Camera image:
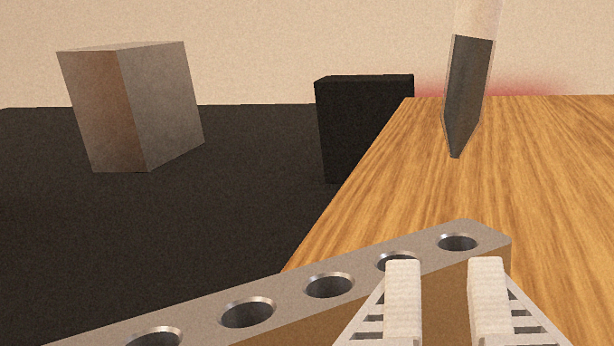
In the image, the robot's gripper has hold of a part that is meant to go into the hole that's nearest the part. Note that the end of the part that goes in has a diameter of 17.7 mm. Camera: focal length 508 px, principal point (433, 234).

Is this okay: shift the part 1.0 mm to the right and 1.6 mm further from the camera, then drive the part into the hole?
Not yet. Tilt the part's tail end 10° to the left and 2° nearer to the camera, pivoting on its lower end. Then make that move, and slide it straight in.
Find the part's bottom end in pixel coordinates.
(454, 157)
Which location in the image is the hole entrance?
(457, 241)
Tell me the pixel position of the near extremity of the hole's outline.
(457, 250)
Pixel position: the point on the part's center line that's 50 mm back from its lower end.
(475, 32)
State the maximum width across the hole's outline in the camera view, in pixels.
39 px
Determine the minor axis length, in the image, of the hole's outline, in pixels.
17 px
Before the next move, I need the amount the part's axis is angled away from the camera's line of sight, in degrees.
77°
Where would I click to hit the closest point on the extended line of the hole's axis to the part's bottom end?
(456, 156)
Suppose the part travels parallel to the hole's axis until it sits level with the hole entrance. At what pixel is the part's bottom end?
(455, 242)
